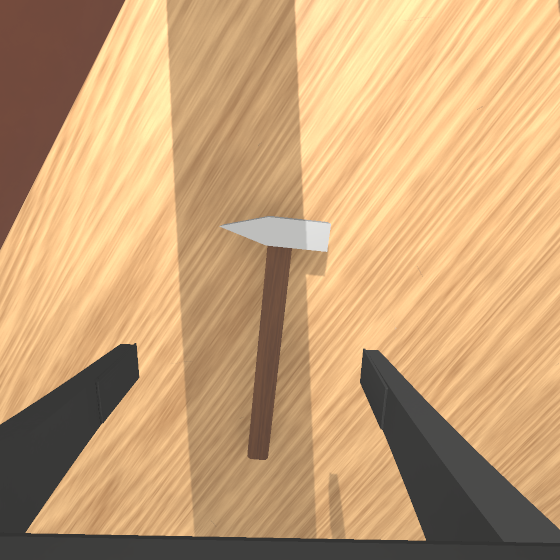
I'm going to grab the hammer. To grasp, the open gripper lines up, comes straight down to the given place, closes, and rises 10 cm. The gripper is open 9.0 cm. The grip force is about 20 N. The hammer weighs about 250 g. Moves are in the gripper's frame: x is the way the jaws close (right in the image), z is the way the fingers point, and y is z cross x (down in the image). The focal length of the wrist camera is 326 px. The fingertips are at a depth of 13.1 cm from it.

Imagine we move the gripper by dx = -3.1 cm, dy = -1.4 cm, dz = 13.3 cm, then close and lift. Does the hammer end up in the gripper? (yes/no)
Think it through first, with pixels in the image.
Open fingertips: (167, 263) and (282, 266)
Their height above the table: 0.9 cm
Way in: a finger hits the hammer at (282, 258).
Answer: no

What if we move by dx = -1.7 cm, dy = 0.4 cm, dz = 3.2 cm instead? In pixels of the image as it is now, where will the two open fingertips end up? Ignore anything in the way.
(131, 335) and (311, 340)

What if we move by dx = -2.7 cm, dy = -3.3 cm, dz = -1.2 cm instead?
(36, 286) and (299, 293)

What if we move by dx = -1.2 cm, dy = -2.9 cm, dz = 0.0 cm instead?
(101, 289) and (337, 295)

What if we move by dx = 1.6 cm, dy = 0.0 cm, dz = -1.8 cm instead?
(163, 385) and (419, 391)
